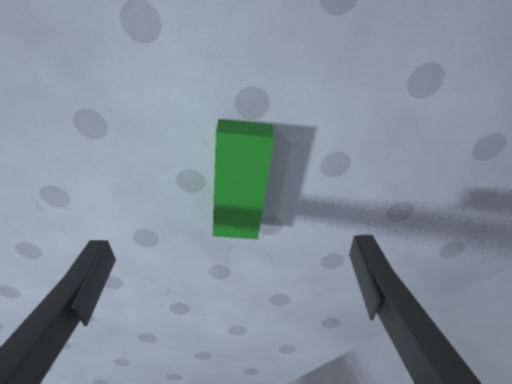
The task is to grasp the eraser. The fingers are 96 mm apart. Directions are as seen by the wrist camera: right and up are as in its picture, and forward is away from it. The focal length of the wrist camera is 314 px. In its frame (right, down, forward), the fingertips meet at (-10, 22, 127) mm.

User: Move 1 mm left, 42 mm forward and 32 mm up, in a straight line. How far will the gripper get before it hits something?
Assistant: About 41 mm

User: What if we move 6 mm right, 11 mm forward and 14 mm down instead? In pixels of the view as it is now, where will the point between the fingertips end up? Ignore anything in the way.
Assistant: (247, 275)

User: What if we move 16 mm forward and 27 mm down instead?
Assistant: (234, 302)
